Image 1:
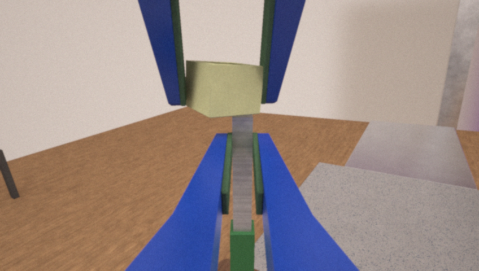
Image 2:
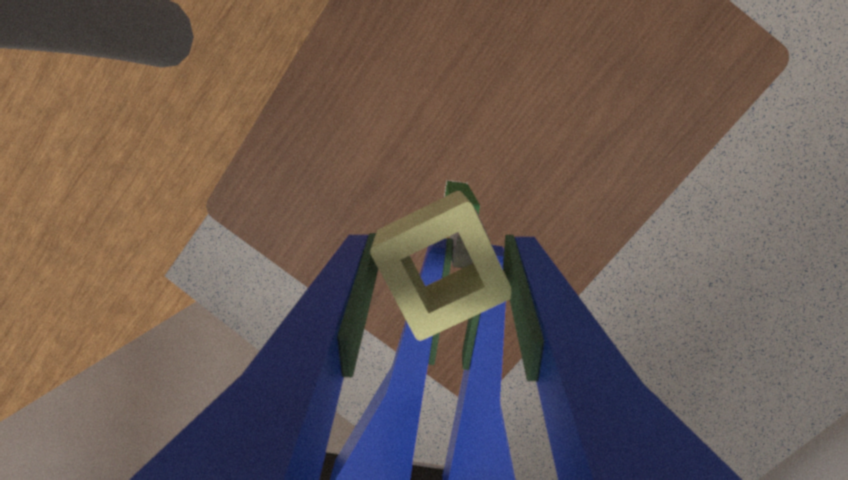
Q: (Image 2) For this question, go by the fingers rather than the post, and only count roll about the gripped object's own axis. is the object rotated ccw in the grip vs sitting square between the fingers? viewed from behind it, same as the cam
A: yes
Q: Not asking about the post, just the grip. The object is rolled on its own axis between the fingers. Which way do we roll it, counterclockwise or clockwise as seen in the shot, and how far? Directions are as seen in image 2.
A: Clockwise, 26°
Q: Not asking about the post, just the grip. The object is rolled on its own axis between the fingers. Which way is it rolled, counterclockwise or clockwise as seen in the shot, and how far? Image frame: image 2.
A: Counterclockwise, 26°
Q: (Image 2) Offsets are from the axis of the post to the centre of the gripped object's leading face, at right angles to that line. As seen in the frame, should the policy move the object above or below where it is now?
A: Below
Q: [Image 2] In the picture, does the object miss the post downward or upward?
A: It misses upward in the picture.
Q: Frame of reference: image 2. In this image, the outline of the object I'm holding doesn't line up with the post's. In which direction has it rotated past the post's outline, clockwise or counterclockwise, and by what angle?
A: Counterclockwise, 34°.
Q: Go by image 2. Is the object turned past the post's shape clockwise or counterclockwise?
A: counterclockwise
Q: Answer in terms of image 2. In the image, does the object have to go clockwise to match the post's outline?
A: Yes.
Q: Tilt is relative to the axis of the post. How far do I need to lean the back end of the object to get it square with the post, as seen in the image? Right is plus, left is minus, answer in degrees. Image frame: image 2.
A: -4°
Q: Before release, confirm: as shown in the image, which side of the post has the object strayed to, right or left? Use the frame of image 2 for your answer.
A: Left
